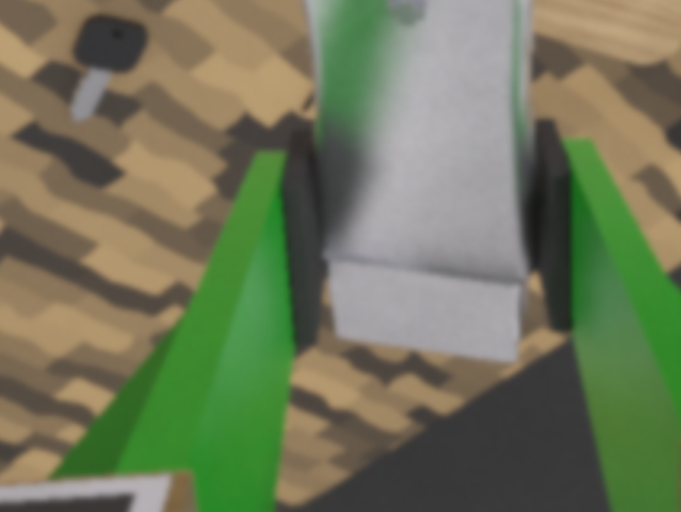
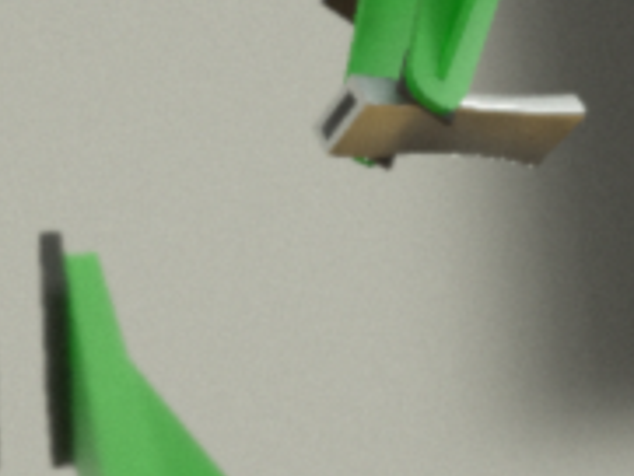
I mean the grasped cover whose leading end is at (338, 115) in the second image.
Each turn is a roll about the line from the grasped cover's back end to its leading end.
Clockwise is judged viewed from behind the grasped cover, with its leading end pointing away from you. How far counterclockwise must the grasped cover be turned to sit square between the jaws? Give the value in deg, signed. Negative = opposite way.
+13
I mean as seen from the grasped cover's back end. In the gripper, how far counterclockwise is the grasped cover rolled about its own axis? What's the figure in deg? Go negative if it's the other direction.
-13
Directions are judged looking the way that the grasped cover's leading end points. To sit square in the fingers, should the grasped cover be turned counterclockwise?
Yes
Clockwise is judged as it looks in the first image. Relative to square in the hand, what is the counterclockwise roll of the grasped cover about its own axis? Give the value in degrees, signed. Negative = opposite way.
-13
